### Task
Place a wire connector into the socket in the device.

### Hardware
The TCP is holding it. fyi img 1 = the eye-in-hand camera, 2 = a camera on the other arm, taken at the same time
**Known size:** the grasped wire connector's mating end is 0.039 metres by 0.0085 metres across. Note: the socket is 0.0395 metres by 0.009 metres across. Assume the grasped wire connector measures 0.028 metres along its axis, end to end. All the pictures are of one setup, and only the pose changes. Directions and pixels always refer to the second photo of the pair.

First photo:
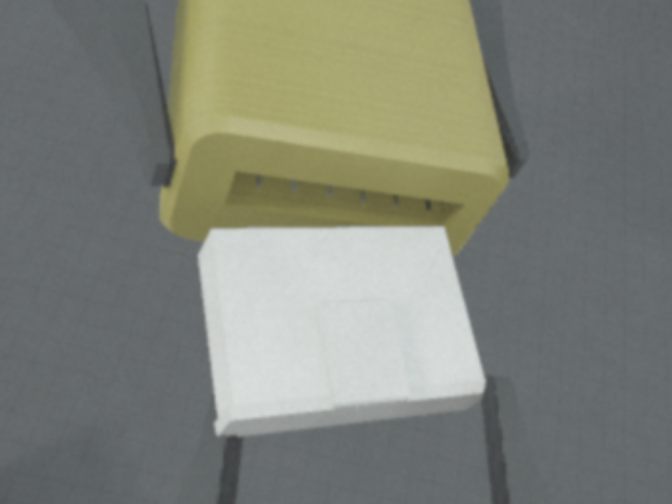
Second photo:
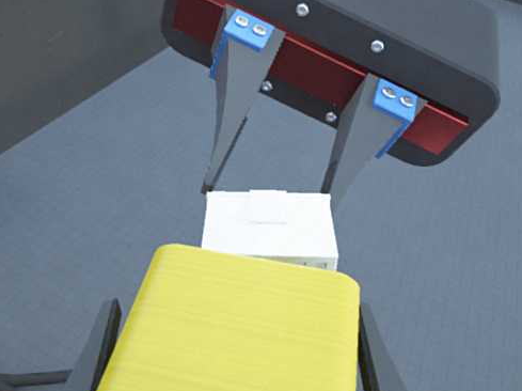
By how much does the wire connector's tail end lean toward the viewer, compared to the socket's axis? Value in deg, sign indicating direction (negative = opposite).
-8.1
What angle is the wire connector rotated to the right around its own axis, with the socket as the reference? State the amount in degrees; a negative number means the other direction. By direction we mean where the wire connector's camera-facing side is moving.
-1.5

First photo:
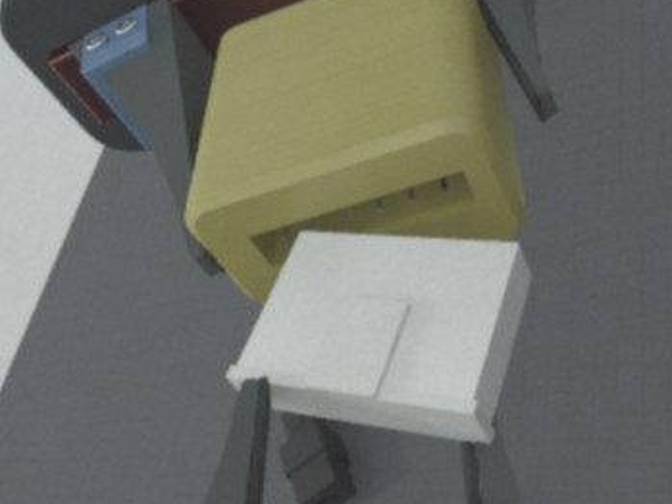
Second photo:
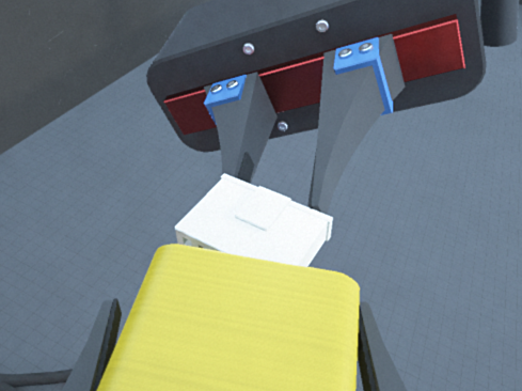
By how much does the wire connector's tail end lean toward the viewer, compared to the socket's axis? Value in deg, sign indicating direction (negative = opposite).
3.3
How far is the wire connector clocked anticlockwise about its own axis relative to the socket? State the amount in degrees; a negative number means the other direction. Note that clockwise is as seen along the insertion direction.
-3.2

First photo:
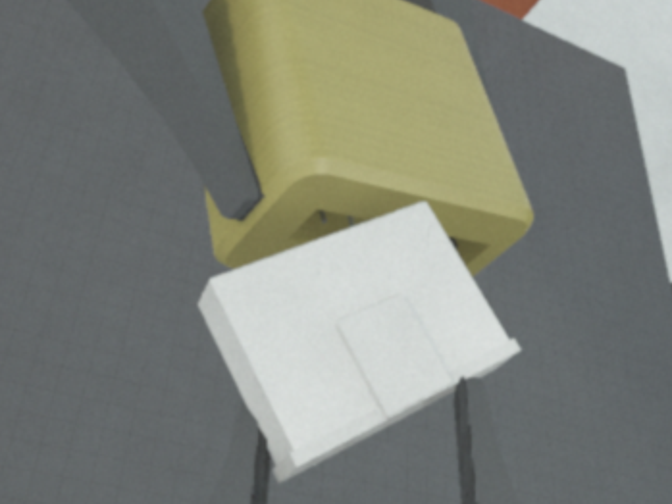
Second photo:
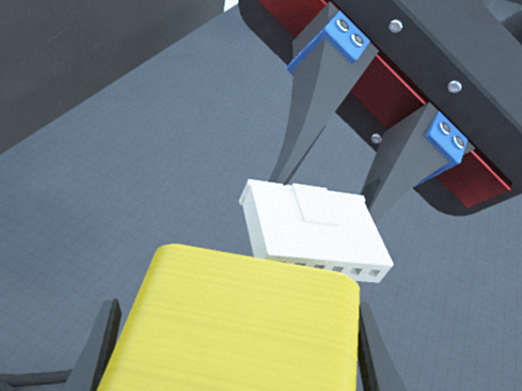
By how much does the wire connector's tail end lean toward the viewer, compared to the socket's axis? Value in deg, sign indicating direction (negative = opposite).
-1.3
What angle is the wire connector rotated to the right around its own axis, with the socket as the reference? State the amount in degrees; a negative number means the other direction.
17.7

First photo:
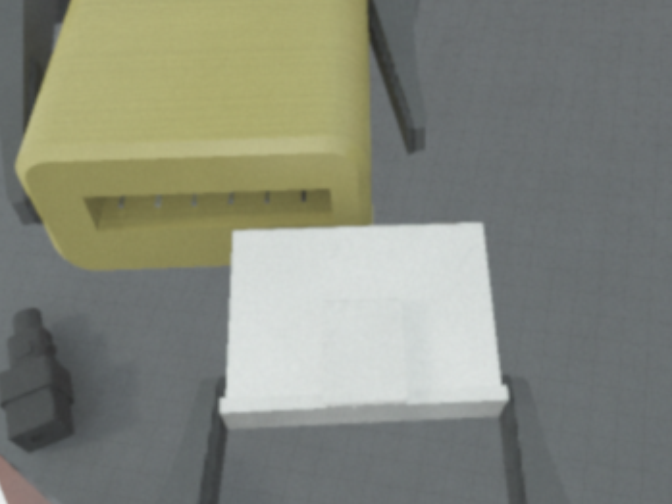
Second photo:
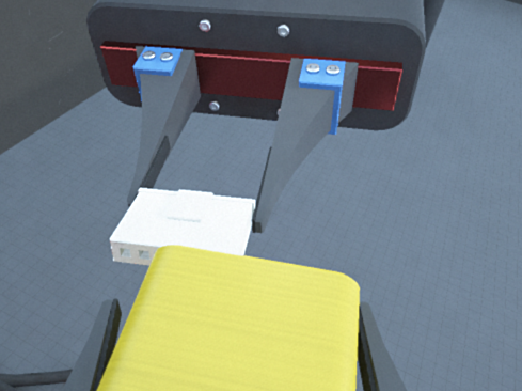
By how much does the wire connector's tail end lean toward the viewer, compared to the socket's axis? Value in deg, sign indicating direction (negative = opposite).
-11.3
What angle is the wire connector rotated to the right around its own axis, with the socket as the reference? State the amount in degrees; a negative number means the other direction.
-2.8

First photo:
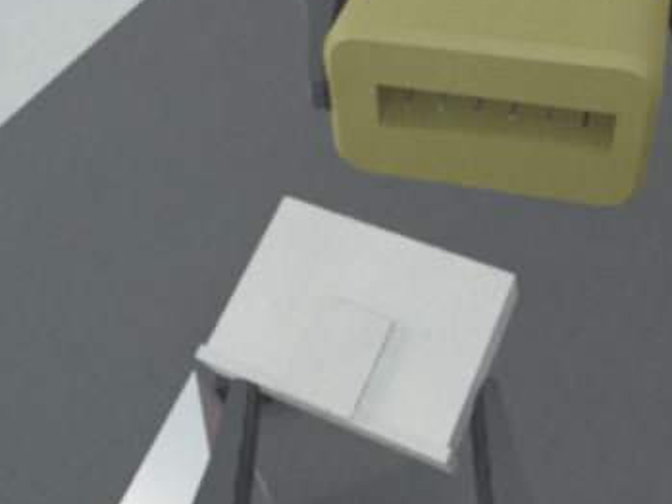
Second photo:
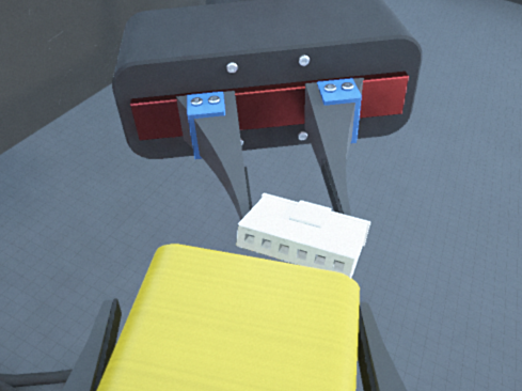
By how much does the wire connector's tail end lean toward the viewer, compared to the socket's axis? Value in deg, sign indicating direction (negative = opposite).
-21.4
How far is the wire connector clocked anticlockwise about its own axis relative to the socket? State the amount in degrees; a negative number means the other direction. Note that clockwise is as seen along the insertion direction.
-0.1
